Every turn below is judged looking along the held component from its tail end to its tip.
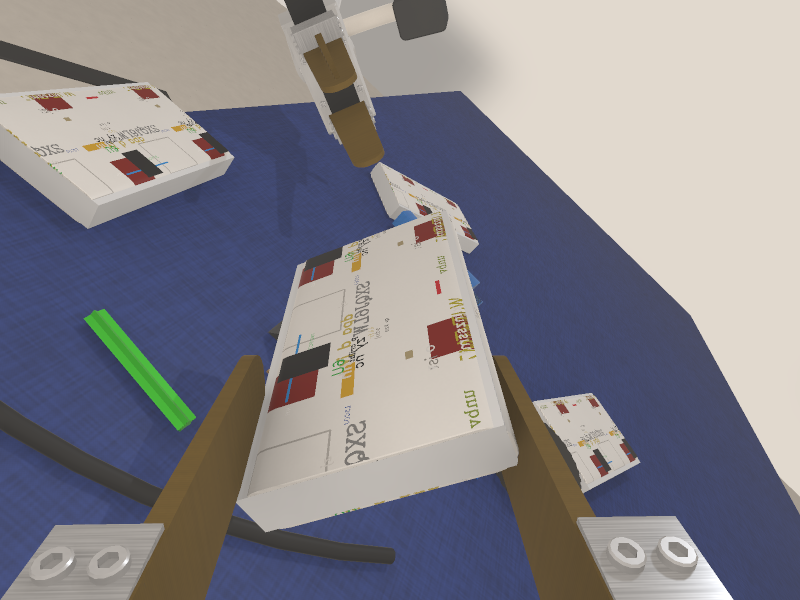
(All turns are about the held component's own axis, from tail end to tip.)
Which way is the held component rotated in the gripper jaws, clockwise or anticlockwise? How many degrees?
Anticlockwise, 23°
